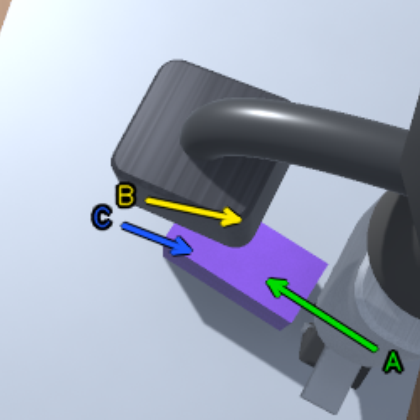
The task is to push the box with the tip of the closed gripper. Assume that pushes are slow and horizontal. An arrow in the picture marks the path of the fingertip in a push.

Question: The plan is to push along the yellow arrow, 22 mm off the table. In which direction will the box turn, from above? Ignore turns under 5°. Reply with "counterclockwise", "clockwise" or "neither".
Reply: clockwise

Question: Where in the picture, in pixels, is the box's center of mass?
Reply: [241, 260]

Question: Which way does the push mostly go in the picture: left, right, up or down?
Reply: right

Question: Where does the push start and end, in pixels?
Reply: From [148, 200] to [237, 219]
